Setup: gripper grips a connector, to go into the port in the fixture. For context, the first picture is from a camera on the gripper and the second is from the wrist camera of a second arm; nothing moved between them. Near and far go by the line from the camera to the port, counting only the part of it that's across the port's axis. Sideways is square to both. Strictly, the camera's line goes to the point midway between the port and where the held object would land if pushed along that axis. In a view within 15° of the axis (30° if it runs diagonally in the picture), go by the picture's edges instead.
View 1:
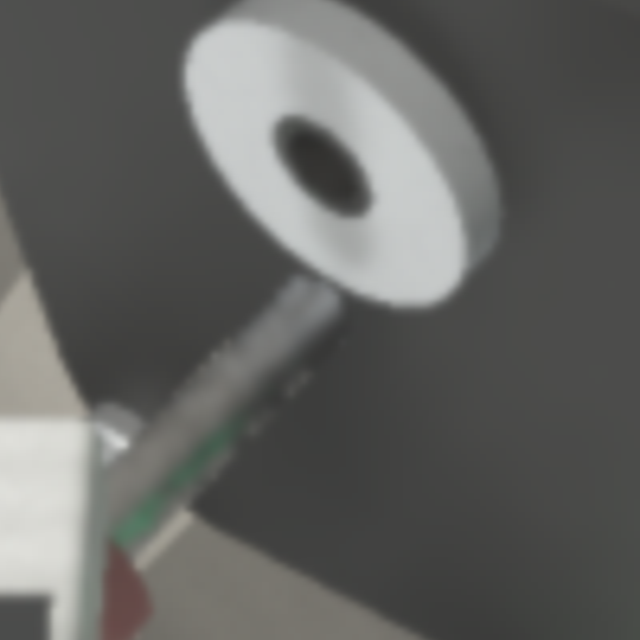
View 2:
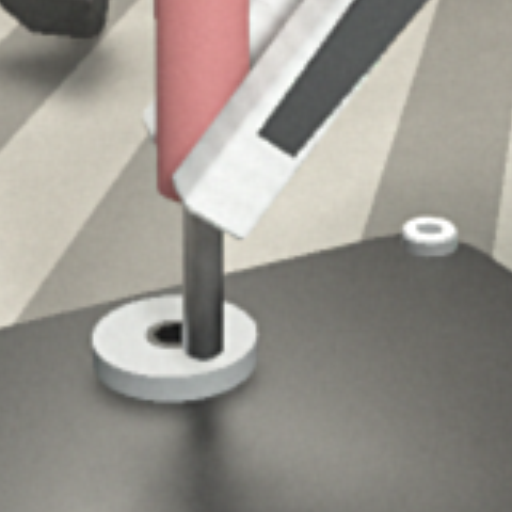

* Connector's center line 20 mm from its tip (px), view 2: (202, 166)
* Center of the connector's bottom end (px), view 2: (203, 354)
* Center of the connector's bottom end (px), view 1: (325, 300)
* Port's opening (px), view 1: (322, 166)
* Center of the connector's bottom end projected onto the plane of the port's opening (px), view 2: (203, 369)
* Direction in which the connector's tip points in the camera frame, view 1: [0.61, -0.60, 0.52]
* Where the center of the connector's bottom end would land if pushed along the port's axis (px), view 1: (346, 279)
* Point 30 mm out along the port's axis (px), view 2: (169, 58)
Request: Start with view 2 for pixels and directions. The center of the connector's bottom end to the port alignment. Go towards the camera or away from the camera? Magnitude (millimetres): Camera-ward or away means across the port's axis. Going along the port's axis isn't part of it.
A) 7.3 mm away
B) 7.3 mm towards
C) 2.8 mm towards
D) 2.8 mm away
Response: A
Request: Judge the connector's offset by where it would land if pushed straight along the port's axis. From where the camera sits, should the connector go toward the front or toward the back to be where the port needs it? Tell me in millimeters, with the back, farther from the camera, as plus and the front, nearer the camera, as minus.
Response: +7.3 mm
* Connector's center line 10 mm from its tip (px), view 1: (192, 438)
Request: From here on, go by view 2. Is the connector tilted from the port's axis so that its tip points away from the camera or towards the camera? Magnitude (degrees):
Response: 0 deg
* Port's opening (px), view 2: (174, 334)
